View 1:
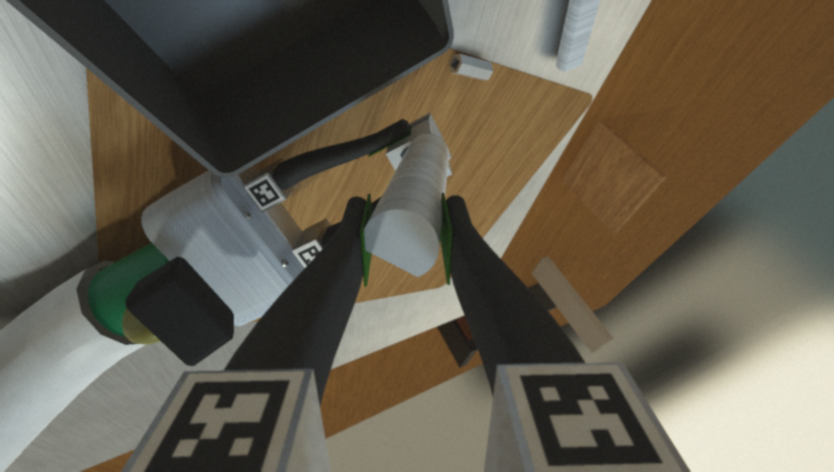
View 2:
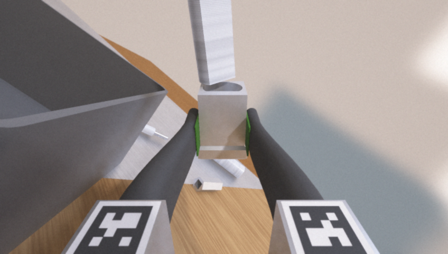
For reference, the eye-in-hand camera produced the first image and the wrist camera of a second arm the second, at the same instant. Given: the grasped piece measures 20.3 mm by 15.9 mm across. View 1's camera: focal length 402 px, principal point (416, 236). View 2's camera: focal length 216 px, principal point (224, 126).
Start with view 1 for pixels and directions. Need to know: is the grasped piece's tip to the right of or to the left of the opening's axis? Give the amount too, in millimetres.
4.5 mm right
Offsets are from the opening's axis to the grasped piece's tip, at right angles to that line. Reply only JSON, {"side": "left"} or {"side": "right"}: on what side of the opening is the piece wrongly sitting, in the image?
{"side": "right"}
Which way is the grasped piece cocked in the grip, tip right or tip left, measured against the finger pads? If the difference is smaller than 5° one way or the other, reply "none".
Right
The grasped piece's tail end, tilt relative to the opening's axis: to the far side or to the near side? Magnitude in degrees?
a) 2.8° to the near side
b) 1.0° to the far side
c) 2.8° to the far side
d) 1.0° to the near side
a
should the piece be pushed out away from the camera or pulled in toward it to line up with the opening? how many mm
pushed out away from the camera, 5.6 mm
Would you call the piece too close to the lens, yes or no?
Yes
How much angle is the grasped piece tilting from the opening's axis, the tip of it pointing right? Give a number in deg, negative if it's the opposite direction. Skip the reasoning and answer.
5.0
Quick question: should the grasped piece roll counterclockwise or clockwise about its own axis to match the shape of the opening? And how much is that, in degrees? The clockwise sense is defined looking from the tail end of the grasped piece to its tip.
34.4° clockwise
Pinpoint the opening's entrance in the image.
(419, 164)
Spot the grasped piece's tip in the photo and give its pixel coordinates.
(428, 154)
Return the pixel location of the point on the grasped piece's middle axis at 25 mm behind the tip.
(423, 168)
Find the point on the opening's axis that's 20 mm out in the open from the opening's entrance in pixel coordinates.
(419, 177)
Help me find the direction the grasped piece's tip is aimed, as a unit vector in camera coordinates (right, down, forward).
[0.10, -0.42, 0.90]
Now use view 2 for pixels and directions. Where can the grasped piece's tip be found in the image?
(217, 78)
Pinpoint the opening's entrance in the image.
(222, 87)
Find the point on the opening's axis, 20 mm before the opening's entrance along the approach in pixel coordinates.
(222, 48)
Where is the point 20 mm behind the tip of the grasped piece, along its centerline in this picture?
(213, 40)
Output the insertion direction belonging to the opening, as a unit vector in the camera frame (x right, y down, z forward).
[0.00, 0.89, 0.46]
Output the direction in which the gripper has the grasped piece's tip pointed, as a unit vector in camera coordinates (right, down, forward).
[0.08, 0.86, 0.51]
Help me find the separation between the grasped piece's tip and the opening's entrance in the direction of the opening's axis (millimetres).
3.0
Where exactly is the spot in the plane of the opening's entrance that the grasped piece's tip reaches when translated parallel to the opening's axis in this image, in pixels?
(217, 84)
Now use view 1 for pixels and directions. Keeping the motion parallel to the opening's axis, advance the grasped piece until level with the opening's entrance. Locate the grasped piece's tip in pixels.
(428, 152)
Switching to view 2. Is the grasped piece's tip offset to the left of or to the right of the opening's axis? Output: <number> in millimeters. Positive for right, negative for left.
-3.0
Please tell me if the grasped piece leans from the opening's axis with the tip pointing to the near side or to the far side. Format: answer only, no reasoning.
Far side
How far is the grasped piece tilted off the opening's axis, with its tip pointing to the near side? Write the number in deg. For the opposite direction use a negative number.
-3.2
